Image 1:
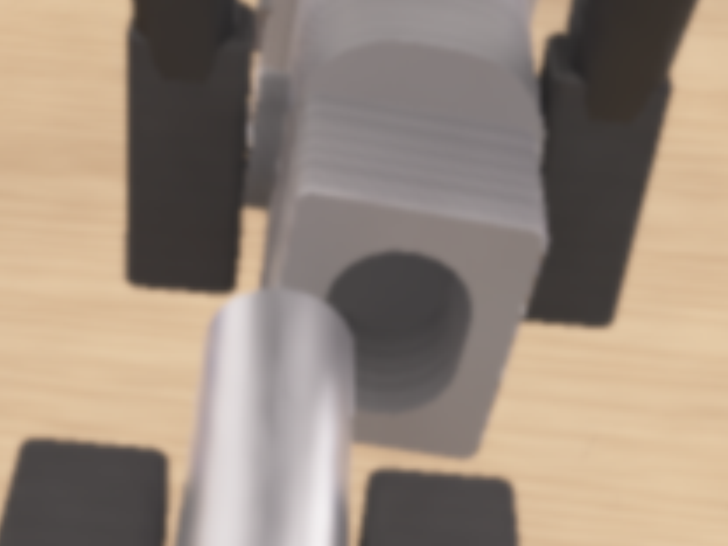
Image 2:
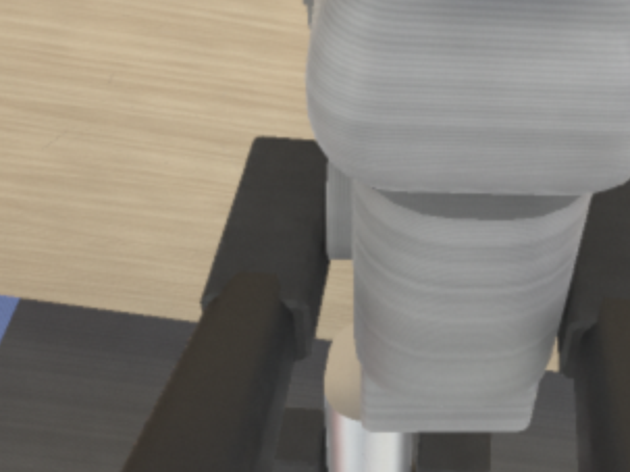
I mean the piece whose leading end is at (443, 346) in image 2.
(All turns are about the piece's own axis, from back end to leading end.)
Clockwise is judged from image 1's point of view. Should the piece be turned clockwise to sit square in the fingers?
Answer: no

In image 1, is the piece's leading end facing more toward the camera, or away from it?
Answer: toward

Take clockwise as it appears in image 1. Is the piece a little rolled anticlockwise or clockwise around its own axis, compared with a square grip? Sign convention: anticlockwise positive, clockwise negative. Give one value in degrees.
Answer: -5
